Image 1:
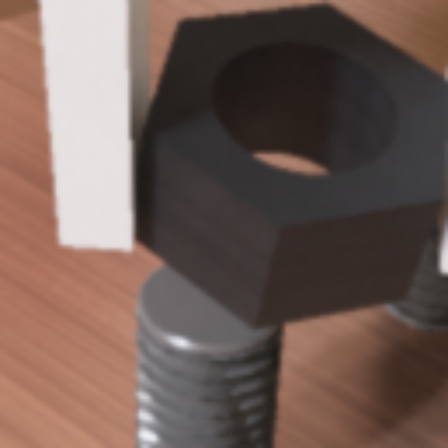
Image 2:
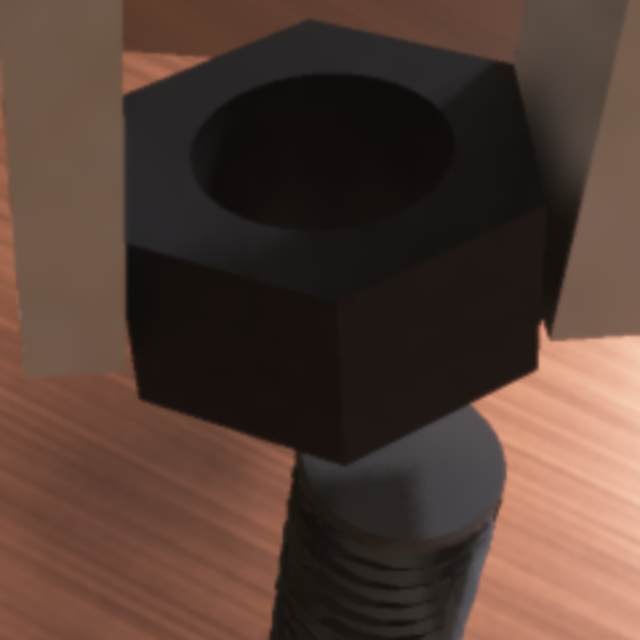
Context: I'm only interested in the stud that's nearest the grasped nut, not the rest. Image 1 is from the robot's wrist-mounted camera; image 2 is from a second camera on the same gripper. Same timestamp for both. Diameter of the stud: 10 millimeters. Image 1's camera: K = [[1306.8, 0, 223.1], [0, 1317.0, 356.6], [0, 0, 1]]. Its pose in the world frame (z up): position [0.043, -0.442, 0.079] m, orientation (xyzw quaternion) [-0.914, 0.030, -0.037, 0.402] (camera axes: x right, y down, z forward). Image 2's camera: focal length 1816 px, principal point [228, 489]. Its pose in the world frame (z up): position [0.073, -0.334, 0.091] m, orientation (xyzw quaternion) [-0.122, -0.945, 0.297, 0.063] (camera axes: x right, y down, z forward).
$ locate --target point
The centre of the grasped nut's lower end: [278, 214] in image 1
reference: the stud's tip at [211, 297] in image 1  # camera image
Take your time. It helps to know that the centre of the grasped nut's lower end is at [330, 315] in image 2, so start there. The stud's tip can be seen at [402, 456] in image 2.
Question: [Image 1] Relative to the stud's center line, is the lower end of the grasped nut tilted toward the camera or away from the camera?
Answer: Away

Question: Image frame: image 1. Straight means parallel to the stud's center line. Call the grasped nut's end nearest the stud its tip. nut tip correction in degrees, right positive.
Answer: 6.1

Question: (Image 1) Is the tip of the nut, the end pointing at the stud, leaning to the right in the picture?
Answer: No

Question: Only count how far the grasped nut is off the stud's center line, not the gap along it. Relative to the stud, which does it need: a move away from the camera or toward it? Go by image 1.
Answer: away
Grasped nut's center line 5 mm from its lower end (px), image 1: [294, 152]
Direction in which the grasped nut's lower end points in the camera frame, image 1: [-0.14, 0.60, 0.78]
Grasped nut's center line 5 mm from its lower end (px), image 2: [325, 220]
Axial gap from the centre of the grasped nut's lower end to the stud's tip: 8.1 mm
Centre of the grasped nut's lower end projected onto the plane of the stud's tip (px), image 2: [314, 431]
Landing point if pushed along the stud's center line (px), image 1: [269, 320]
